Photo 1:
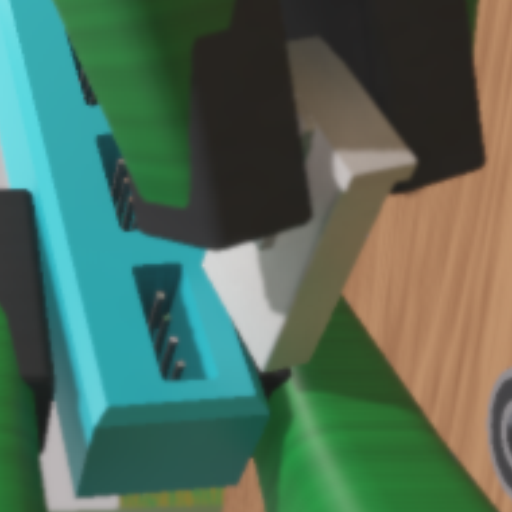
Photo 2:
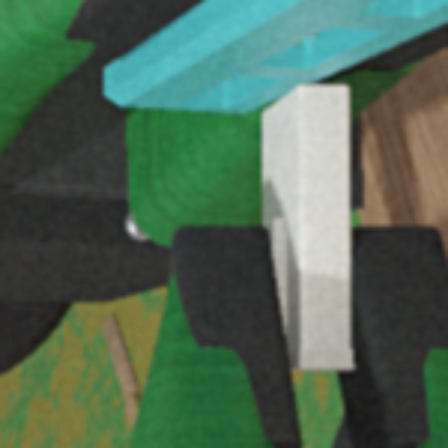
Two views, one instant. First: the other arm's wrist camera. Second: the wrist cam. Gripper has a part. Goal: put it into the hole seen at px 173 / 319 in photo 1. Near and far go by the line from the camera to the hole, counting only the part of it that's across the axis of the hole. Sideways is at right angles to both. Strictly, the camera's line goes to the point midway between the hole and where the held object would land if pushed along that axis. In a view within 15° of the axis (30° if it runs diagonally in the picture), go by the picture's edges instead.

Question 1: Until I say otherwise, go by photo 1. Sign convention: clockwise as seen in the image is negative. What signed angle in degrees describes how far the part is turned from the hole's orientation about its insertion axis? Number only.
10

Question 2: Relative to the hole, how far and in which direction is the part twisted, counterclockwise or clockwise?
It's twisted 10° counterclockwise.

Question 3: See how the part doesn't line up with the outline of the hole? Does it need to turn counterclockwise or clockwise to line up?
clockwise

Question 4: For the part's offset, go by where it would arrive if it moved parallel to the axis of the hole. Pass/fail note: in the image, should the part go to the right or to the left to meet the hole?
To the left

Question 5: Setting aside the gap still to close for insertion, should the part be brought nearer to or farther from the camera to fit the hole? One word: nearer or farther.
nearer

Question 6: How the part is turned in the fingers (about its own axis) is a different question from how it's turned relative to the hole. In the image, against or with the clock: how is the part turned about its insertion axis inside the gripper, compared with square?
with the clock
